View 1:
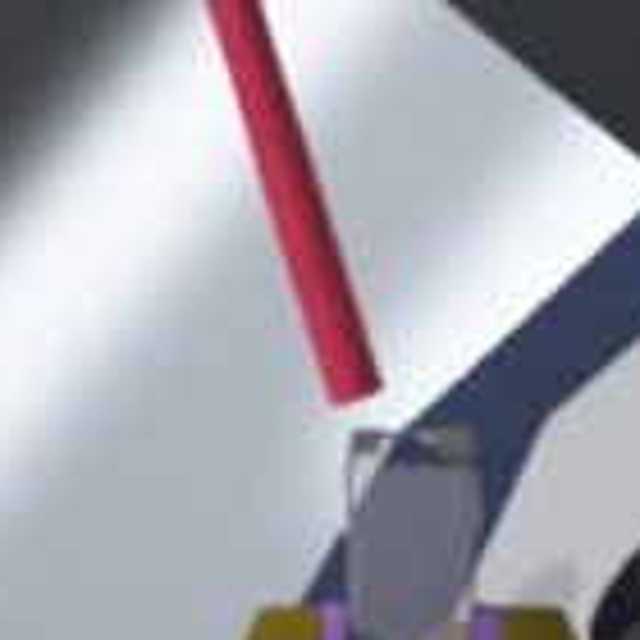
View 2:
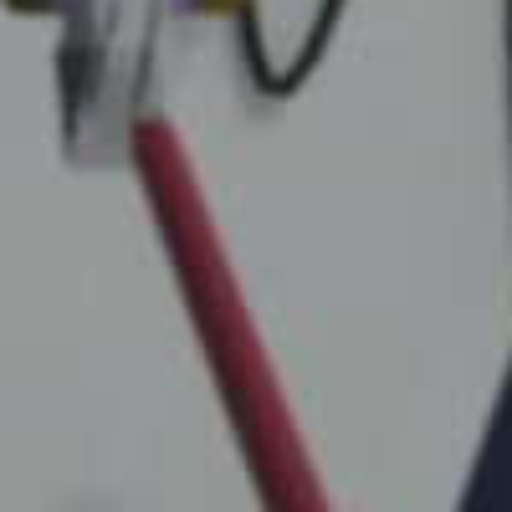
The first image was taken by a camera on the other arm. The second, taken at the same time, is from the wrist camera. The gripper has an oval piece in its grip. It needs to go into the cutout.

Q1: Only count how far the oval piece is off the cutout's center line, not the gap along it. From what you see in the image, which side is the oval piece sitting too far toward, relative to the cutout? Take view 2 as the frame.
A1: The right
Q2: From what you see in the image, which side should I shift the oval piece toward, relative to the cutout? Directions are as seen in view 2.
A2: The left
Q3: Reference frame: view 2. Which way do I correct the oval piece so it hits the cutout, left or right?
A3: left
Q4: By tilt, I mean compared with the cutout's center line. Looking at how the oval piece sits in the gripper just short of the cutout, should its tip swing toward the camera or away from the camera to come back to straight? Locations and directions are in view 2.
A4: Its tip should swing 4° away from the camera.
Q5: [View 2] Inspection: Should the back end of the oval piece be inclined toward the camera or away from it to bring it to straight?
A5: The back end should be inclined 4° toward the camera.
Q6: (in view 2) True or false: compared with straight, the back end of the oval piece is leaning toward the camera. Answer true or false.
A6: false
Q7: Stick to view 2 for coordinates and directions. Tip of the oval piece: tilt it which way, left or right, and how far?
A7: 19° to the right
